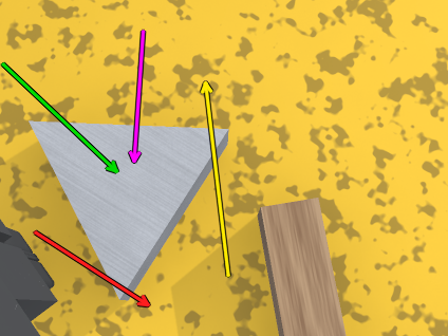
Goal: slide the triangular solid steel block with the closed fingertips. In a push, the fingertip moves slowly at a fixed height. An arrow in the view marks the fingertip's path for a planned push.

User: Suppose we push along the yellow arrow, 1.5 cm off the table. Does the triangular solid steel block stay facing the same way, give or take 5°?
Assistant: No.
